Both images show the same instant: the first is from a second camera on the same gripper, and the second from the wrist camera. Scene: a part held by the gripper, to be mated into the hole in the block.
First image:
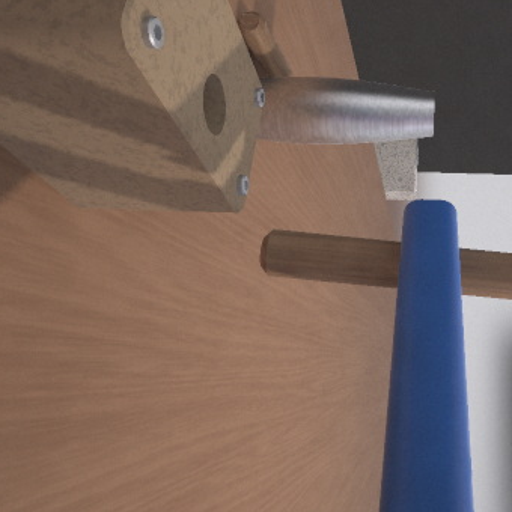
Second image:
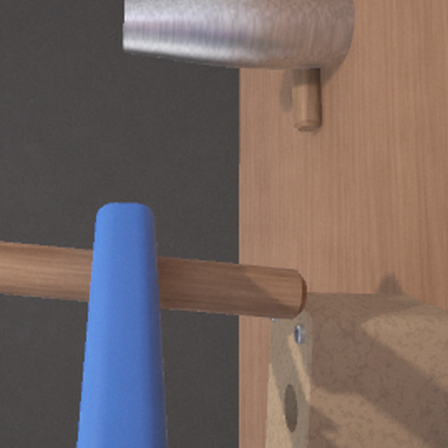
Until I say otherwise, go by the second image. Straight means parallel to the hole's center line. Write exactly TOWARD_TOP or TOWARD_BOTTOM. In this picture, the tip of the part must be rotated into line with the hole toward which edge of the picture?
TOWARD_TOP
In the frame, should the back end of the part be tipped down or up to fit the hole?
down
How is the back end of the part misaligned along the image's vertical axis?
Tilted up
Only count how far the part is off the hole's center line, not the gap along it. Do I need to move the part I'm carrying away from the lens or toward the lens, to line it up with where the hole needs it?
I need to move it away from the lens.
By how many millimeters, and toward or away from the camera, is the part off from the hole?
24.6 mm toward the camera.
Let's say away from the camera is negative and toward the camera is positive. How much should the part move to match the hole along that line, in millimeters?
-24.6 mm
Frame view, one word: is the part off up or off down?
up
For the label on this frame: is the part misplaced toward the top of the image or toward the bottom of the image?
Top
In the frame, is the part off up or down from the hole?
up
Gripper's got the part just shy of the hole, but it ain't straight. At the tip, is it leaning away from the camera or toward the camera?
Away
